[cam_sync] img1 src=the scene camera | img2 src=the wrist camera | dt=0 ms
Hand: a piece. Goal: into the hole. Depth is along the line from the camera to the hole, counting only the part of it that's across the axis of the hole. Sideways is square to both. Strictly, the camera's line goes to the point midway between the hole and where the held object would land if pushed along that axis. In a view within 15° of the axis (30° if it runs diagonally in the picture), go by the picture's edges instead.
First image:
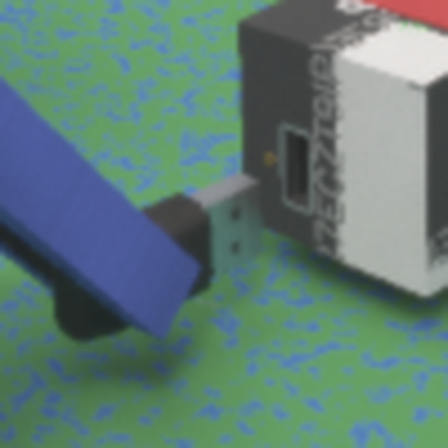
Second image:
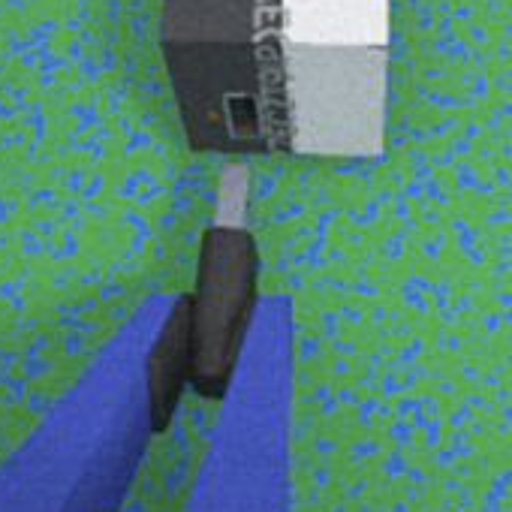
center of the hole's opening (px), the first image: (296, 169)
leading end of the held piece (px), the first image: (251, 213)
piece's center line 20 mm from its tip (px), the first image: (153, 259)
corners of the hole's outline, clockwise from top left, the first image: (283, 127), (308, 136), (310, 210), (285, 200)
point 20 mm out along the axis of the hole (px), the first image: (209, 218)
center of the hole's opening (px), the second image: (244, 116)
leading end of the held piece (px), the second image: (240, 180)
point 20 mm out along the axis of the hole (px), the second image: (238, 224)
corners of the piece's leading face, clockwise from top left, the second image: (222, 161), (249, 163), (258, 198), (232, 197)
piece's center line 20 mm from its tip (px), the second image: (226, 290)
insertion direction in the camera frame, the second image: [0.00, -0.94, 0.34]
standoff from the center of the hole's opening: 10.3 mm
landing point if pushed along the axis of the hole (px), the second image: (243, 127)
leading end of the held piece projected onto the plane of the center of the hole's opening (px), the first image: (294, 188)
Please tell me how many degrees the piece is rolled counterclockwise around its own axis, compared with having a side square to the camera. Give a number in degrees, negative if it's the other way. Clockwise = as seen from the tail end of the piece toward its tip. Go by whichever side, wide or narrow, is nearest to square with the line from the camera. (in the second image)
10.9
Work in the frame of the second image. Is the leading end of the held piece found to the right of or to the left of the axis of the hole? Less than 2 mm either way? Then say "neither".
neither
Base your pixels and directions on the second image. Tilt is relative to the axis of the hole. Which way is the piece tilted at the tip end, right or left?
Right
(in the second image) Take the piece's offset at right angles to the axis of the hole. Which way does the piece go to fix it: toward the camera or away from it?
Toward the camera, 3.5 mm.
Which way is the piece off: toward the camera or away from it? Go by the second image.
Away from the camera, 3.5 mm.
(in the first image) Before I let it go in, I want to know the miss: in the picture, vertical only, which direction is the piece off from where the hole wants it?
Down
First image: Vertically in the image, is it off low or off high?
Low
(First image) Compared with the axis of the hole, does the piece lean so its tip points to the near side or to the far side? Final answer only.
near side
